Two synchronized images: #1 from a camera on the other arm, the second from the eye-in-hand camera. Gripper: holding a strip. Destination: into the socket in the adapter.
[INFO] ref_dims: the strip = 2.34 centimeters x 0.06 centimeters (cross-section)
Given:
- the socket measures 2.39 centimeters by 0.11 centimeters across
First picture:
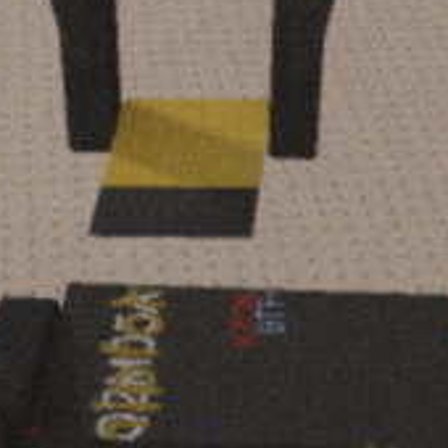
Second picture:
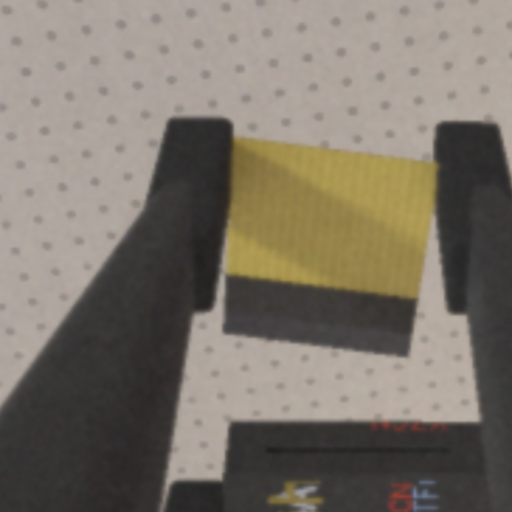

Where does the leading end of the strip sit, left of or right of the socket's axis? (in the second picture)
left
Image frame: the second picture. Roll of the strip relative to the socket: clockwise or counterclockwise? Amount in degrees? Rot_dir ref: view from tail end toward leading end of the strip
5 deg clockwise
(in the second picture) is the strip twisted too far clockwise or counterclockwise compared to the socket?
clockwise
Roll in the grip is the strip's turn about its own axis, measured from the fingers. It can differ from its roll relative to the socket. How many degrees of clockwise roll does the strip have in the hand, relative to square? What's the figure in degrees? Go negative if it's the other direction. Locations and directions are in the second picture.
+6
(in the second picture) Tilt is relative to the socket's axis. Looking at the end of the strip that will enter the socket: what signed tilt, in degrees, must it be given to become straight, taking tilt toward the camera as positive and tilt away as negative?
9°
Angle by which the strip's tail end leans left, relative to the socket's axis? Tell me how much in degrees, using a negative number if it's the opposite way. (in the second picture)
-4
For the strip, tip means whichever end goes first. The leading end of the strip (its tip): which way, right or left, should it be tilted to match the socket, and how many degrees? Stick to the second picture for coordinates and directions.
Right, 4°
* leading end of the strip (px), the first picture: [169, 236]
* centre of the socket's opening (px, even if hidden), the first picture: [204, 313]
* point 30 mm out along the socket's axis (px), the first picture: [216, 184]
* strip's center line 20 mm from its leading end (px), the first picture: [188, 143]
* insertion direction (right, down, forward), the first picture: [-0.01, 0.62, -0.78]
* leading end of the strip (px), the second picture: [315, 344]
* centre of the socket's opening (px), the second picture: [359, 448]
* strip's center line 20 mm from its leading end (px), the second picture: [329, 221]
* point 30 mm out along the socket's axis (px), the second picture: [365, 253]
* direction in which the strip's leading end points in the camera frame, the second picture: [-0.11, 0.83, 0.55]
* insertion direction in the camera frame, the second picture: [-0.04, 0.90, 0.42]
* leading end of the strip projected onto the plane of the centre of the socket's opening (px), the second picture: [314, 448]
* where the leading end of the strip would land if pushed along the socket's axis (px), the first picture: [159, 311]
